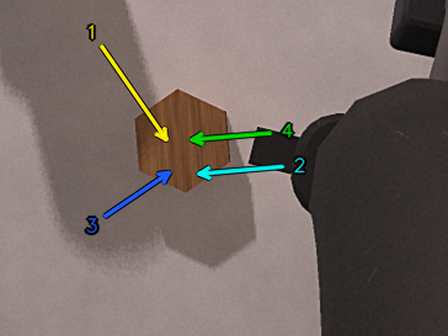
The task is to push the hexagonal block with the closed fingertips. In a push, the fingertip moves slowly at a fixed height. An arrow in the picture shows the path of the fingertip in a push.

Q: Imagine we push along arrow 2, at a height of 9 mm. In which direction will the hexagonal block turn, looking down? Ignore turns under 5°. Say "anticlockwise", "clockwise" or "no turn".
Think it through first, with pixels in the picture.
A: The push goes from (282, 166) to (199, 173).
In the picture, it goes mostly left.
The center of mass is at (183, 140).
The push's line passes below the center of mass.
Pushing left, below the center of mass, turns it clockwise.
Answer: clockwise
